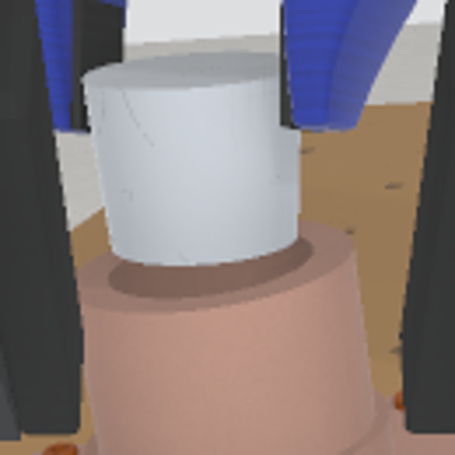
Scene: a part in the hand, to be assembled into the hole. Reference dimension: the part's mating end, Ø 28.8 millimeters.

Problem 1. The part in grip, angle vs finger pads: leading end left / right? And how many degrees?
1.4 degrees left
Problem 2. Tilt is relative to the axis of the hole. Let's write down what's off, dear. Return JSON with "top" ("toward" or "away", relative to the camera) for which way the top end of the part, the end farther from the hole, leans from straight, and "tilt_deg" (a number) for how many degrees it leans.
{"top": "away", "tilt_deg": 1.9}
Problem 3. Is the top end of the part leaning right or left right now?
Right
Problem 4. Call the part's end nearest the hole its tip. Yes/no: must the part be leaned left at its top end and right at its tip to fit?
yes
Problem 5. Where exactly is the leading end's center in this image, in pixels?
[204, 240]
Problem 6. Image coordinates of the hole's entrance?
[210, 263]
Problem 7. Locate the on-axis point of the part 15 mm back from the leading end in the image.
[196, 137]
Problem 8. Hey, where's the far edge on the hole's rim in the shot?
[205, 234]
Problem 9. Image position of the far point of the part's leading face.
[201, 218]
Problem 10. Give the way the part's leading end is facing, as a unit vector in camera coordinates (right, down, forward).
[0.07, 0.95, 0.29]
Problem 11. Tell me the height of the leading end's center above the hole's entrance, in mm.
3
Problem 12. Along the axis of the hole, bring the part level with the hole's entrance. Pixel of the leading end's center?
[207, 258]
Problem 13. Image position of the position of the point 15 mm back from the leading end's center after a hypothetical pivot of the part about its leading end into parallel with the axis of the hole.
[188, 139]
